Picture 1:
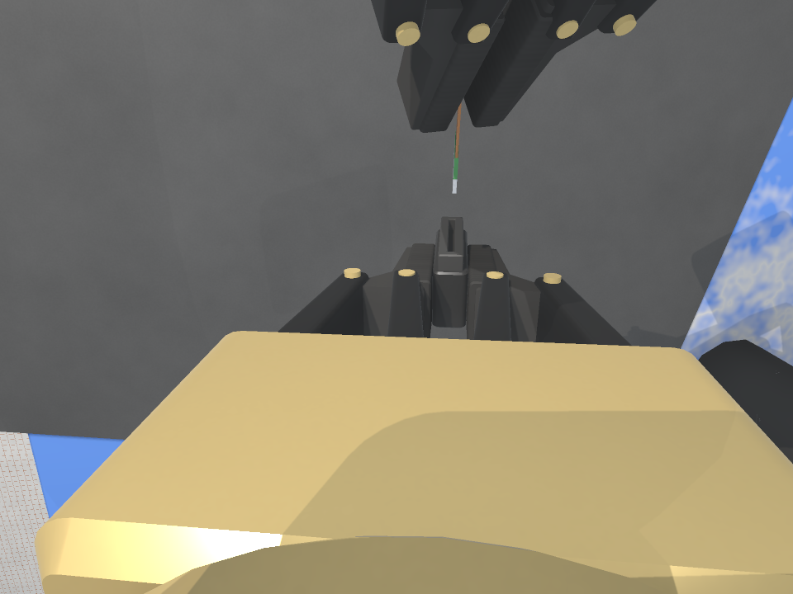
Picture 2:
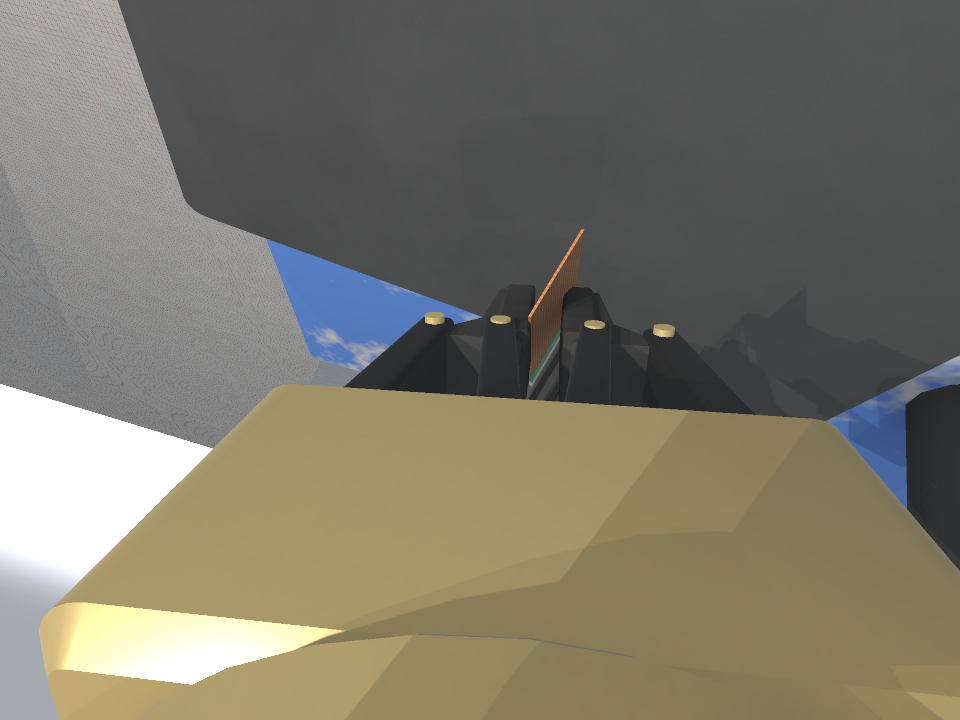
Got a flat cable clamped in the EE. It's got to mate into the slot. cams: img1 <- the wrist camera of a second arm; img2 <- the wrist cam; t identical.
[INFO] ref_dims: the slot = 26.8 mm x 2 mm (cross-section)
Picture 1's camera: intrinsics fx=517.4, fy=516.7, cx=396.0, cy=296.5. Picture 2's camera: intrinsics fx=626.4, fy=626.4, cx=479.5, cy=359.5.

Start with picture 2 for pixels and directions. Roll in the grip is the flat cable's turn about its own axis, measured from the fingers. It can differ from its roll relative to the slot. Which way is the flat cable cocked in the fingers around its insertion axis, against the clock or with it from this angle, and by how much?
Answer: With the clock, 26°
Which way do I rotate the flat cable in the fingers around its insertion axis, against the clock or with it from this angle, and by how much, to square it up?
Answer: Against the clock, 26°
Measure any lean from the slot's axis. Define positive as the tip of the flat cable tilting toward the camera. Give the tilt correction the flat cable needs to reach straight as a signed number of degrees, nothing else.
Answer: 5
